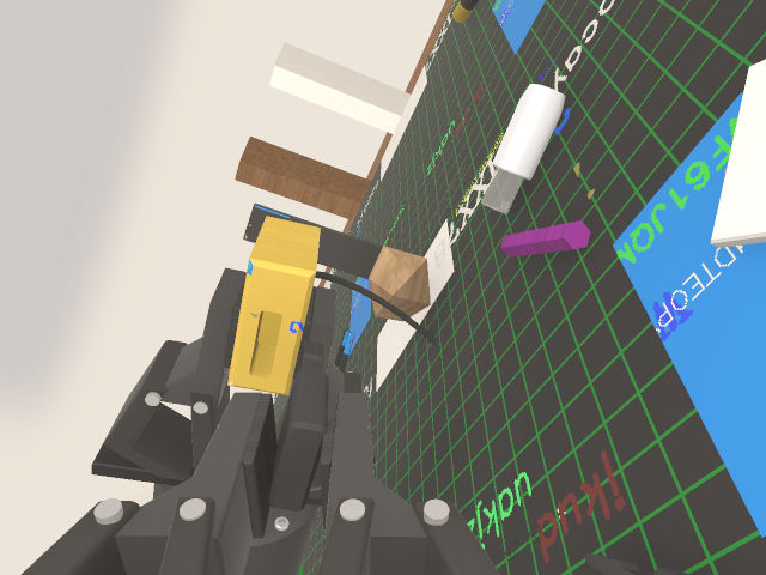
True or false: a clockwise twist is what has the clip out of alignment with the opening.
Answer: True

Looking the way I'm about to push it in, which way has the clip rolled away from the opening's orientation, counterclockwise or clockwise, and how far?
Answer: Clockwise, 2°.

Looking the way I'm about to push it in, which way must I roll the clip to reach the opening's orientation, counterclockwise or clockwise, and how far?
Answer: Counterclockwise, 2°.

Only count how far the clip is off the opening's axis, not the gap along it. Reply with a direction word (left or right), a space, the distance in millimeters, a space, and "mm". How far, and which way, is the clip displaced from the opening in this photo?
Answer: right 12.9 mm

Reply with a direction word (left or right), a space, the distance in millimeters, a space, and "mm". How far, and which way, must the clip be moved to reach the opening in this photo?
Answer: left 12.9 mm

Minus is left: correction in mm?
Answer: -12.9 mm

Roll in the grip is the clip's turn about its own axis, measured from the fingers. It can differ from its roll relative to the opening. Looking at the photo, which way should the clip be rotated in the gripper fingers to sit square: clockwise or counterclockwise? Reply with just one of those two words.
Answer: counterclockwise

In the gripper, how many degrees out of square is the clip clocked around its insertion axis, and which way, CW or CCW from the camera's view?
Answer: 16° CW

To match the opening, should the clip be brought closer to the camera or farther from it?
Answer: Closer

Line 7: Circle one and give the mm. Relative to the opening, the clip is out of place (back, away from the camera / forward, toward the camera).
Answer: Back, away from the camera, 3.1 mm

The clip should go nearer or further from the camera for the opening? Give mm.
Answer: Nearer, 3.1 mm.
